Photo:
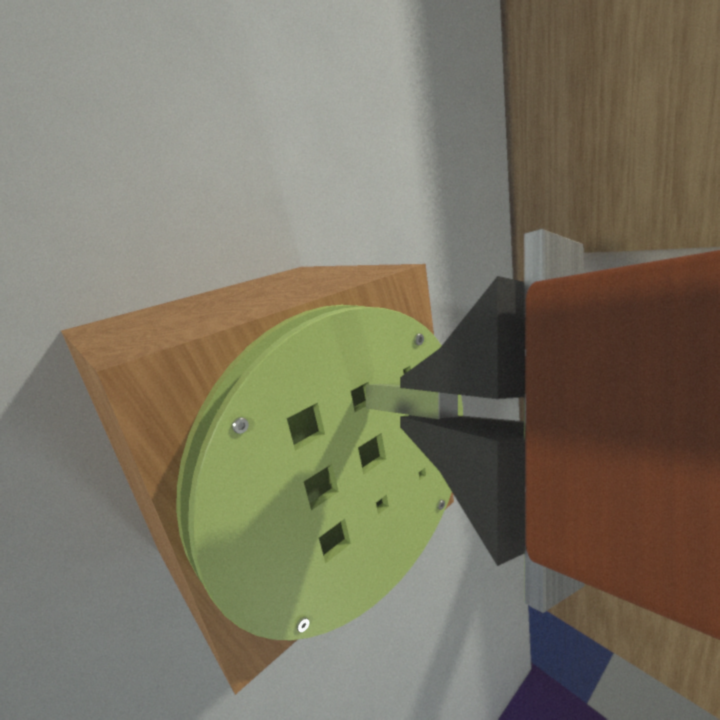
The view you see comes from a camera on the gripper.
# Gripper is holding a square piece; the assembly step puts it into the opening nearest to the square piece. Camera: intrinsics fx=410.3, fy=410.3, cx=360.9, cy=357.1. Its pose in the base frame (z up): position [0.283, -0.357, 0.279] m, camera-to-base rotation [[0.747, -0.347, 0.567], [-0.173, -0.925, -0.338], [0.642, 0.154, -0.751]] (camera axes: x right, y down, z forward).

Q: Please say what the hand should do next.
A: Tilt the square piece's rear end 8° toward the bottom of the picture and 7° further from the camera, pivoting on its leading end. Roll it 21° anticlockwise, as seen from its rear end. Shift the square piece 2.3 mm toward the bottom of the picture and 3.0 mm nearer to the camera. Then slide it straight in.
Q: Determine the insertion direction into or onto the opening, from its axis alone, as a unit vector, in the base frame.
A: [0.00, 0.00, -1.00]
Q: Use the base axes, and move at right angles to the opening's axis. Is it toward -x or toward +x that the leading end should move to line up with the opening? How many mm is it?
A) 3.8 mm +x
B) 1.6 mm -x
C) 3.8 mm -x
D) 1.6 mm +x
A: C
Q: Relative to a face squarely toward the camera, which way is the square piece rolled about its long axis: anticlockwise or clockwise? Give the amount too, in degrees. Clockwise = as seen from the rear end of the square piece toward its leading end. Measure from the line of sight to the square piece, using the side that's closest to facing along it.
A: 7° anticlockwise
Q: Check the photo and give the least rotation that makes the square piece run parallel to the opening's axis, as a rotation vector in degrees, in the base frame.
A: [10, 1, 0]
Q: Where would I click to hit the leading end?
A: (374, 395)
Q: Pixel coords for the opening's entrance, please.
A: (361, 396)
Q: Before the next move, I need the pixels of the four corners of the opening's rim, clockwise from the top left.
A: (350, 390), (368, 381), (372, 402), (354, 412)
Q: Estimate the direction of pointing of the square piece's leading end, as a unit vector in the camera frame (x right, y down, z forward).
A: [-0.59, 0.01, 0.80]
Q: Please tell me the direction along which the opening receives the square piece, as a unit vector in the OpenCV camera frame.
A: [-0.64, -0.15, 0.75]
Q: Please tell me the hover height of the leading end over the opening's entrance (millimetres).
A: 4.6
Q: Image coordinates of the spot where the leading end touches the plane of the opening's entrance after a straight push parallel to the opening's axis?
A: (368, 393)
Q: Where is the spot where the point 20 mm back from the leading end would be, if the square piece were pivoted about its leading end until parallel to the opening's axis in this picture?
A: (407, 407)
